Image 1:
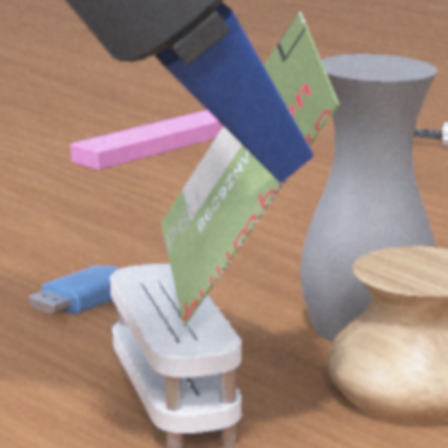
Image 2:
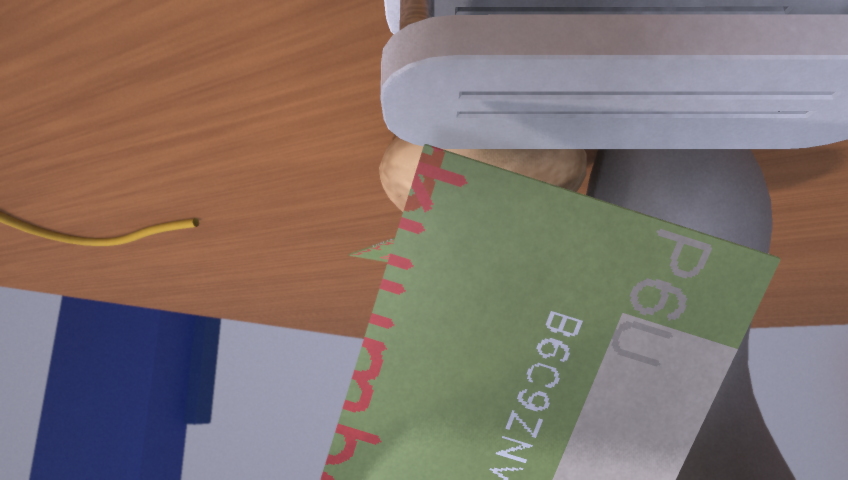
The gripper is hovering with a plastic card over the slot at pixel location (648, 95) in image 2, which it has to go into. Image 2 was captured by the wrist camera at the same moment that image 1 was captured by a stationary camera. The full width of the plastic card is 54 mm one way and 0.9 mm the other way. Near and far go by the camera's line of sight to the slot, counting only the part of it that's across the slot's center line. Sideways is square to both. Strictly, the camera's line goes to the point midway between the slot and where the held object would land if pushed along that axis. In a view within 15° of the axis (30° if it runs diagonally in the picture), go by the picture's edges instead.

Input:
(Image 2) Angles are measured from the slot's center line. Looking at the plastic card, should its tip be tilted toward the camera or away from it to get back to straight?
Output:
away

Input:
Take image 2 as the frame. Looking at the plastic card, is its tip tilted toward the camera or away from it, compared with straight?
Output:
toward

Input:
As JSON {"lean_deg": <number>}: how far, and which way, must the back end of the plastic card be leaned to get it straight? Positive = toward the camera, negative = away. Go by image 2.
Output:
{"lean_deg": 20}

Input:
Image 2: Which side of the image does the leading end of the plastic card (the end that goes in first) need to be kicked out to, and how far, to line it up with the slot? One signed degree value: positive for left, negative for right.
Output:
27°

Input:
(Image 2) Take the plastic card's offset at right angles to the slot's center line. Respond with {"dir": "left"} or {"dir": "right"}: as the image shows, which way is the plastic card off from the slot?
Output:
{"dir": "left"}

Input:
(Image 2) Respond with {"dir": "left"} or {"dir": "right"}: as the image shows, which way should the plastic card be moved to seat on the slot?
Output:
{"dir": "right"}
